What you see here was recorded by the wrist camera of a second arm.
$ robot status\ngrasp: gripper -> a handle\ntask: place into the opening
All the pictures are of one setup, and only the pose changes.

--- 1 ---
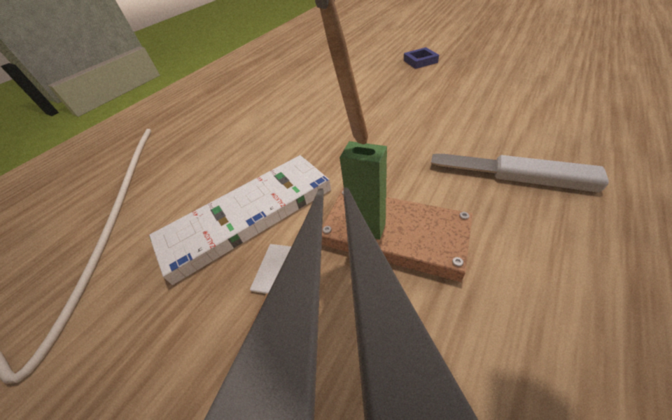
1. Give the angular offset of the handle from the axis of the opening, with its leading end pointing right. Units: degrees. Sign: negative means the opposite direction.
10

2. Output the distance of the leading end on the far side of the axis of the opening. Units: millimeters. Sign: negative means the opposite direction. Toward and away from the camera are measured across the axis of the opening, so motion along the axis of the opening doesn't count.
0.8

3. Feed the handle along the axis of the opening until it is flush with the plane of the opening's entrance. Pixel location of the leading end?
[362, 150]

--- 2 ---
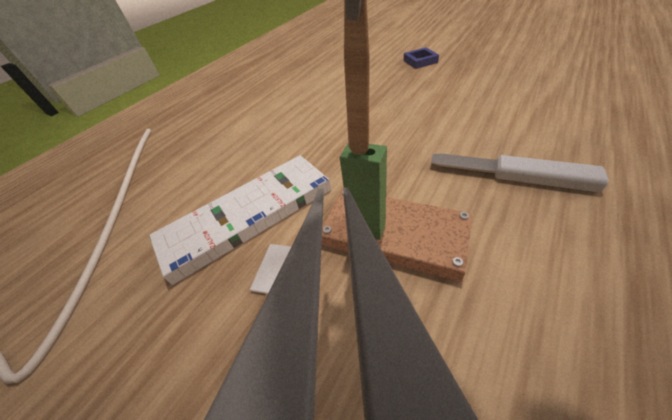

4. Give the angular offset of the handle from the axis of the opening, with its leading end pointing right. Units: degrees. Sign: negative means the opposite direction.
-2

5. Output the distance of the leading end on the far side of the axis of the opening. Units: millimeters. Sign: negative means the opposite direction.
-2.0

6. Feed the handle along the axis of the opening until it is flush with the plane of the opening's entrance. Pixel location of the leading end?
[358, 153]

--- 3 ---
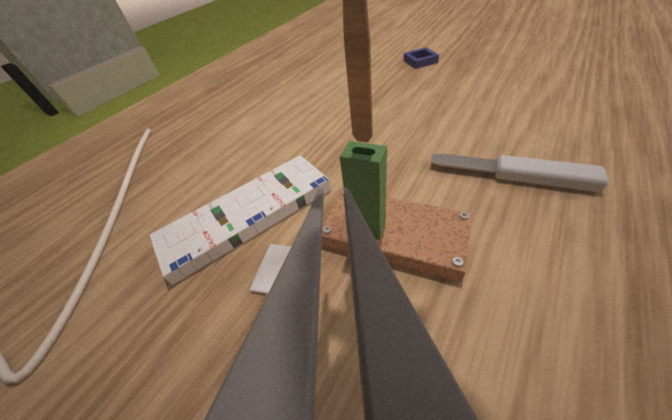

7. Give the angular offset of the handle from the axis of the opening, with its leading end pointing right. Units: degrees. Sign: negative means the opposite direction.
0

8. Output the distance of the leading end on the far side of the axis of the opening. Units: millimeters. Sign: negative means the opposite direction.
0.0

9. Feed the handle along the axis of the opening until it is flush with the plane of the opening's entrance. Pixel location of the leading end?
[363, 151]

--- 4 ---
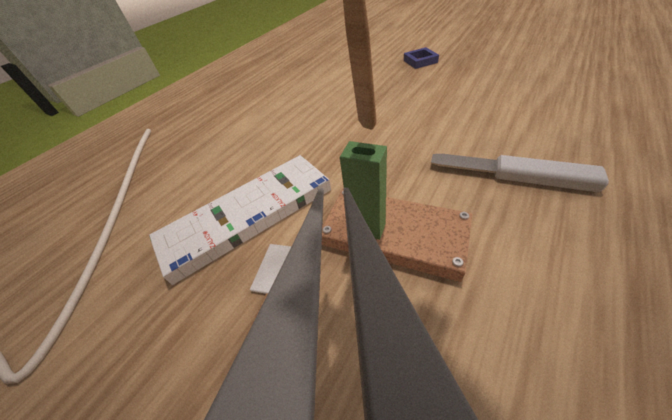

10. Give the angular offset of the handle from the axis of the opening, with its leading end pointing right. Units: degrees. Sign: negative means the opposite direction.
3

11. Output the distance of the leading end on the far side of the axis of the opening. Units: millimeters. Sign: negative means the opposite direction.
8.8

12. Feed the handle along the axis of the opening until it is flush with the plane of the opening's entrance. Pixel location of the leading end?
[368, 141]
